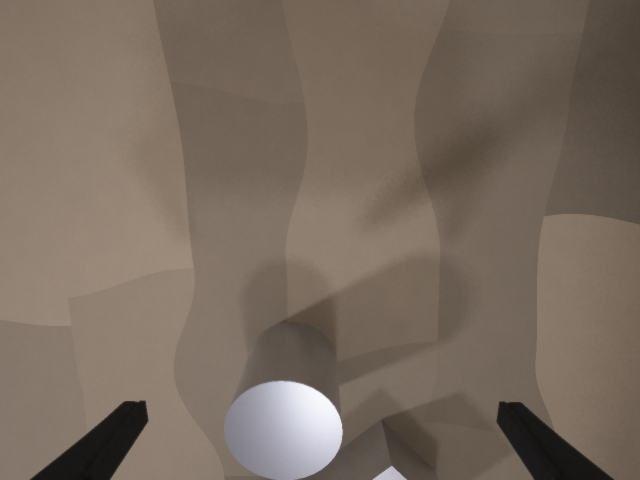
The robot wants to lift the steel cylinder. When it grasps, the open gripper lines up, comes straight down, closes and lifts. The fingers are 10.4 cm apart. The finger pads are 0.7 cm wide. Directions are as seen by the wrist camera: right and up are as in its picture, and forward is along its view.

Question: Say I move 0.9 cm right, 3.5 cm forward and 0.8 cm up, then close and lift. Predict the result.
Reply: A finger catches its edge, and pushes it aside.

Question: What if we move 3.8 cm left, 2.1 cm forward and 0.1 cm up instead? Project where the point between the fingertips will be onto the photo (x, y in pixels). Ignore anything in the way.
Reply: [216, 379]

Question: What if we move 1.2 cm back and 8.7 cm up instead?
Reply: [322, 99]

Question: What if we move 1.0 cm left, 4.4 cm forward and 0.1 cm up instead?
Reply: [296, 356]

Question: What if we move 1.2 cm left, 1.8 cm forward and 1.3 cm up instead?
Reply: [288, 348]

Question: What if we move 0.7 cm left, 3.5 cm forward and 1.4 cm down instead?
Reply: [304, 400]

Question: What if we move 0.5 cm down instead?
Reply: [321, 428]
